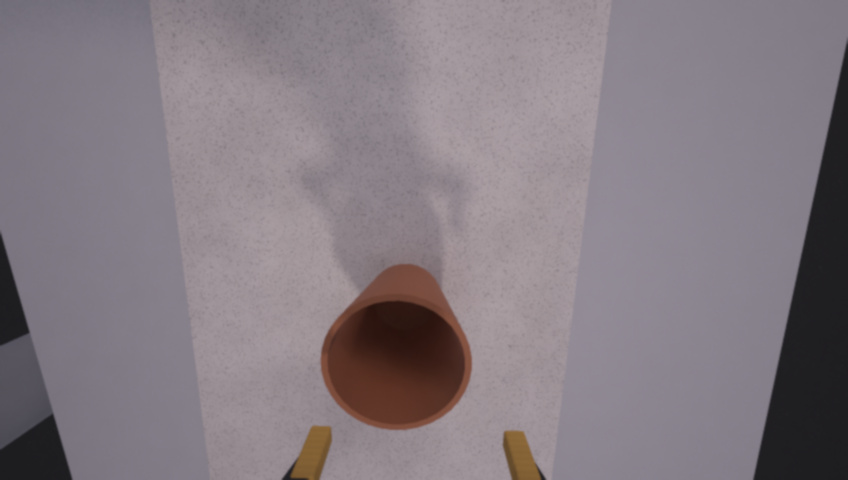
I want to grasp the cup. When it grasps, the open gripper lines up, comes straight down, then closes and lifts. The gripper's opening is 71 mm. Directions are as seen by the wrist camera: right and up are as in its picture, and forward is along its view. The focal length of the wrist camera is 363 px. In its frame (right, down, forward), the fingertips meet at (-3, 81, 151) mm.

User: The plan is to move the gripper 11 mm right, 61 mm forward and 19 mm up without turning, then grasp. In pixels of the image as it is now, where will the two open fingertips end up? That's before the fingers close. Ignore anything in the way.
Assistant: (378, 345) and (499, 348)

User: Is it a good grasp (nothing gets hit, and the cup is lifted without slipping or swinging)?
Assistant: Yes.
